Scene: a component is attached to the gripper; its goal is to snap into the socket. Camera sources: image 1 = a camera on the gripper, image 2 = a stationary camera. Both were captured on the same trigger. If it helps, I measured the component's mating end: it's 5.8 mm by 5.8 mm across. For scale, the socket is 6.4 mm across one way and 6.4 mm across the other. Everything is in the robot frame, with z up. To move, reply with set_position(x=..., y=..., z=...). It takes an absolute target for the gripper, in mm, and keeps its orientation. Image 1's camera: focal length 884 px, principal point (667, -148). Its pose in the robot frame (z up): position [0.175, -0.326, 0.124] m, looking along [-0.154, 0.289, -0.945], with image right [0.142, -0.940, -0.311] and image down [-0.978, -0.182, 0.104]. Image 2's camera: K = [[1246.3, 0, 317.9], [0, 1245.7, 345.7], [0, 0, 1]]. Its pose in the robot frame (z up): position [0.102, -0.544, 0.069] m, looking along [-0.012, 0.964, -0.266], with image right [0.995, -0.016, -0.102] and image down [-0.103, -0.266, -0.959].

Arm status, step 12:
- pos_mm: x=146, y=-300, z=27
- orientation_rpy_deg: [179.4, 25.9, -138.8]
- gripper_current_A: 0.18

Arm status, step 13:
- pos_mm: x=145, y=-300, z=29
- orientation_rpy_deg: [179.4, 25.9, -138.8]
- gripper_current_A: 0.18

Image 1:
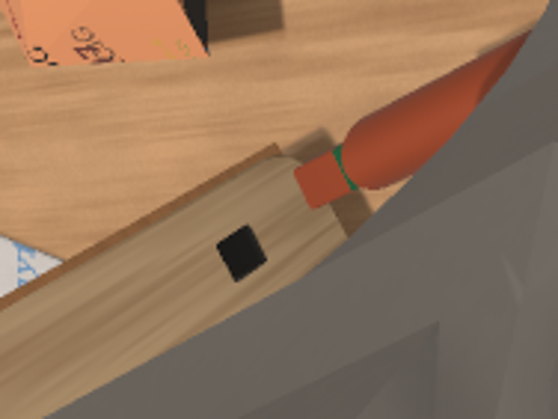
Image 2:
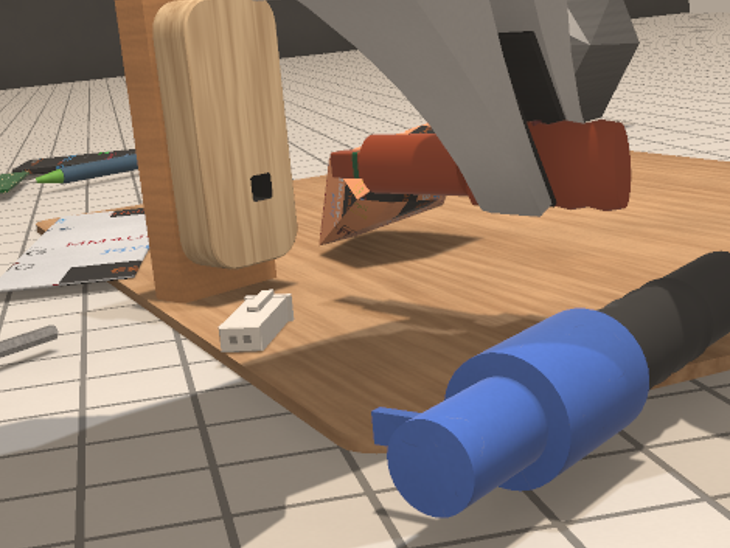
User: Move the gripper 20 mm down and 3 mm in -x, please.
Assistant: set_position(x=142, y=-300, z=9)
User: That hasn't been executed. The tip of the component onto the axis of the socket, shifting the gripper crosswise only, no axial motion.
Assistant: set_position(x=142, y=-303, z=23)
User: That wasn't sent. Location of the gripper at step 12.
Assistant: x=146, y=-300, z=27
